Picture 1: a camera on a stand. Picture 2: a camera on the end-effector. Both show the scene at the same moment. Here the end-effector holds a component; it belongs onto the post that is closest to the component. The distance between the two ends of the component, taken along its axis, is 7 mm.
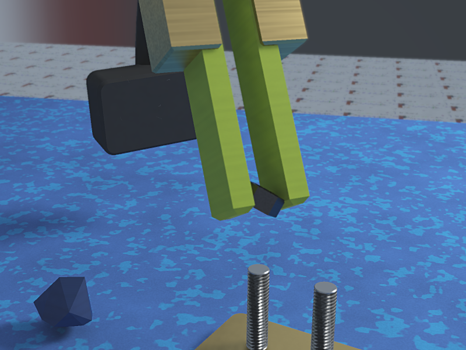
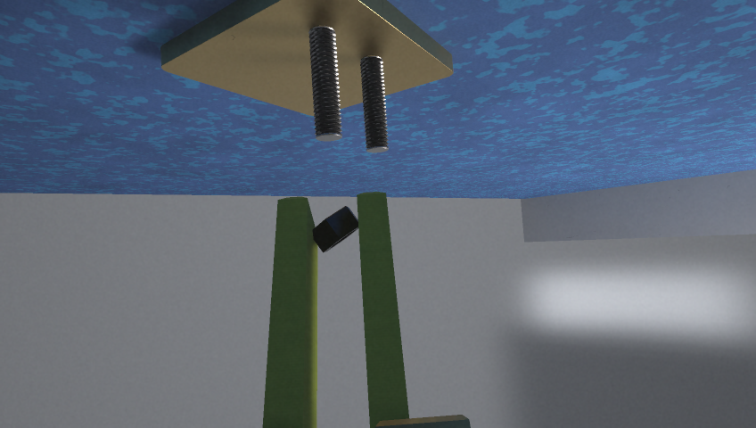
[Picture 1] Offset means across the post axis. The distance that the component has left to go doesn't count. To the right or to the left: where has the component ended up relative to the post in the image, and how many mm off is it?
To the left, 1.0 mm

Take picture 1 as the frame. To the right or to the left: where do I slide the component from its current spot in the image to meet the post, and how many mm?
To the right, 1.0 mm

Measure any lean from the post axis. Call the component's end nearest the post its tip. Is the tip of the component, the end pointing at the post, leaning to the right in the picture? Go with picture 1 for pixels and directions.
No

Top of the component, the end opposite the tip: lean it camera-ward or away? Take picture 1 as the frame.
Camera-ward

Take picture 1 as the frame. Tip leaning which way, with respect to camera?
Toward the camera.

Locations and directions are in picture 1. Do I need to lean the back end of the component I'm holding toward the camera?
Yes.
